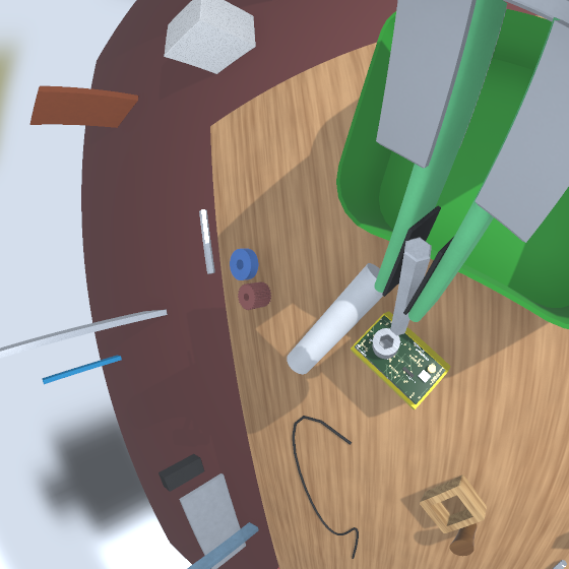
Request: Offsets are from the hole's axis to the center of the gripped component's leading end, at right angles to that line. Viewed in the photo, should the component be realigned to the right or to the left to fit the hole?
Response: Left
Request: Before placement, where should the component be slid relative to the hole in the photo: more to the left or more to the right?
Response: It should be slid more to the left.
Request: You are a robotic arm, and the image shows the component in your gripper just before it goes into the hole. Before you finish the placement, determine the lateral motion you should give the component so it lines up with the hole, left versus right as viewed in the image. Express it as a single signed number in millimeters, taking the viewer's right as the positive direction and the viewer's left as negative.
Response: -4.8 mm
